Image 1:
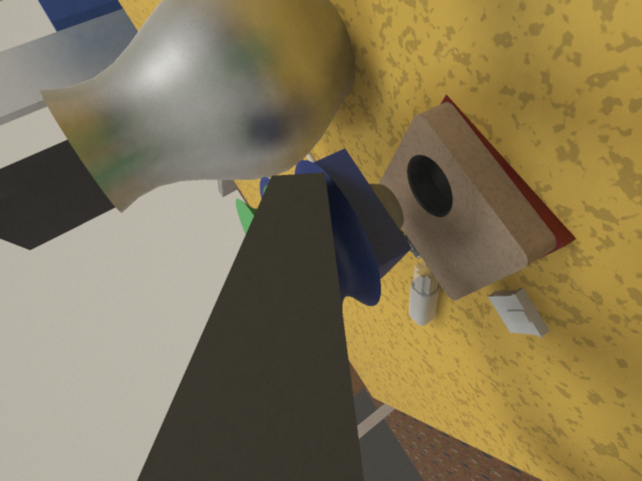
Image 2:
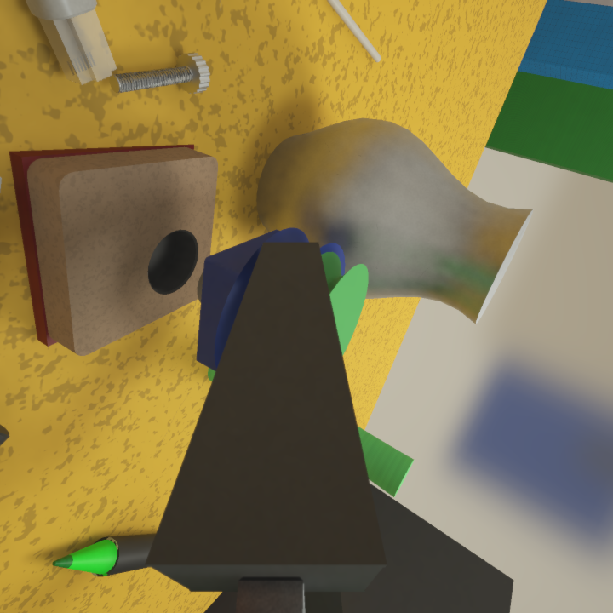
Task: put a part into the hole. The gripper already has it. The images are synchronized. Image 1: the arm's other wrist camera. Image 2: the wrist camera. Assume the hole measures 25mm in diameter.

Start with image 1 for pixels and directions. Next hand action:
It's lined up and straight, so push it straight in.
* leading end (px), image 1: [388, 206]
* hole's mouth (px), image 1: [428, 186]
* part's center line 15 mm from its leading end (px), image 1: [355, 223]
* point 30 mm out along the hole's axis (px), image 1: [365, 219]
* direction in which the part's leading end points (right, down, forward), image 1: [0.85, -0.44, 0.28]
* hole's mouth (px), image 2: [174, 262]
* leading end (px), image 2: [214, 281]
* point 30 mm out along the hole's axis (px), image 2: [237, 292]
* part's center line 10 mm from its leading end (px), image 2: [235, 291]
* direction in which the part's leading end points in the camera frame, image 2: [-0.86, -0.39, 0.33]
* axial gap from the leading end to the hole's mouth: 19.2 mm
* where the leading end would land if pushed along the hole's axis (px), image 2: [175, 262]
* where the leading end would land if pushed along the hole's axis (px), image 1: [428, 186]
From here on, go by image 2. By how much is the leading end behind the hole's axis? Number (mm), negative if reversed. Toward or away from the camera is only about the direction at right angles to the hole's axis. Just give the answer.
0.1
